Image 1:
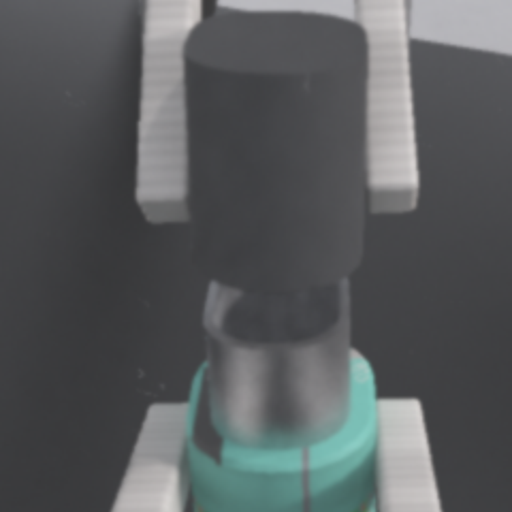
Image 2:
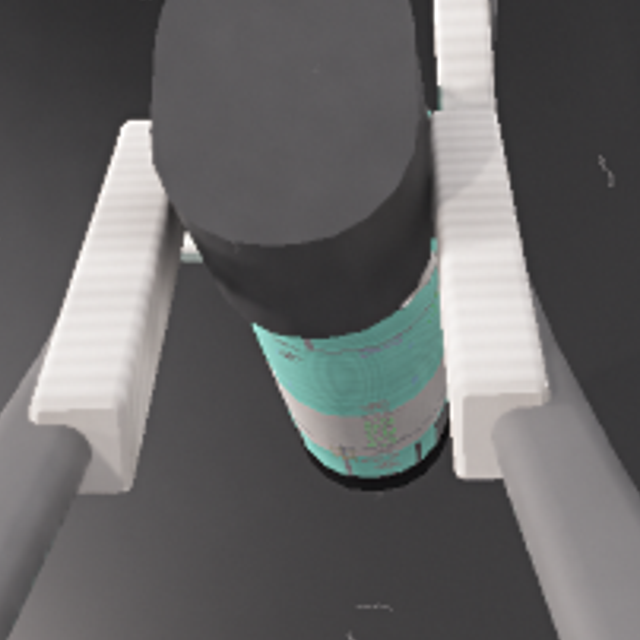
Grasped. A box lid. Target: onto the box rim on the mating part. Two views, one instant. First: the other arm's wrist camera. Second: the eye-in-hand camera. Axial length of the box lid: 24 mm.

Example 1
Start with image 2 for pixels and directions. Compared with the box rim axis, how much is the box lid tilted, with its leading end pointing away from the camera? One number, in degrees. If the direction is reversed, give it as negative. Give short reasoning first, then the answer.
If it were straight, the box lid would be seen about 20° from end-on
It's seen about 21° from end-on
Its rear end leans 21 - 20 = 1° away from the camera, so its leading end points towards the camera
Answer: -1
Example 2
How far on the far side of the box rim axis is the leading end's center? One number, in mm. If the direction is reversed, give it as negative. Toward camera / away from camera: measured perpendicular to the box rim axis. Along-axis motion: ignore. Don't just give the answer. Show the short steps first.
Image 2: leading end at (320, 193), box rim at (322, 138)
Image 1: leading end at (278, 241), box rim at (278, 298)
Let g be the gap along the axis, d the offset away from image 2's camera, and s the offset to the right in image 2
s ≈ -1.2 mm
In image 2 it looks -4.6 mm out along the axis: 0.38 g + 0.93 d + 0.01 s = -4.6
In image 1 it looks 6.7 mm out along the axis: 0.87 g - 0.49 d - 0.06 s = 6.7
Solving: g = 3.9 mm, d = -6.5 mm
Answer: -6.5
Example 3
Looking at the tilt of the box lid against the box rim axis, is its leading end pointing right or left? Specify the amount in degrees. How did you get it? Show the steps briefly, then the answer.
Leading end at (320, 193)
20 mm back along its center line: (291, 101)
If it were straight, that would be at (300, 102)
The difference has a component of 8.4 px left
At about 13.27 px/mm, that's 8.4 / 13.27 = 0.6 mm
Its rear end leans asin(0.6 / 20) = 2° that way, so its leading end points right
Answer: 2° right
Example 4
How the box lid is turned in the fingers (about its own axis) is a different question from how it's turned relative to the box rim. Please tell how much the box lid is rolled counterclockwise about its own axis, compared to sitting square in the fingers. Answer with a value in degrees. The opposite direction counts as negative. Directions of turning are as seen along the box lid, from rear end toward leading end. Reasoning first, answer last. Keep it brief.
Across its leading end, its midline runs from (209, 199) to (432, 187)
Square in the fingers, that would run from (209, 199) to (432, 187)
So it's rolled about 0°
Answer: 0
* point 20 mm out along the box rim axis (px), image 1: (271, 132)
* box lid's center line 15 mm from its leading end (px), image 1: (277, 121)
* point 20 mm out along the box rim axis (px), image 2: (303, 44)
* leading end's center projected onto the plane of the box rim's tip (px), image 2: (324, 208)
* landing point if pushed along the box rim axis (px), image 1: (279, 270)
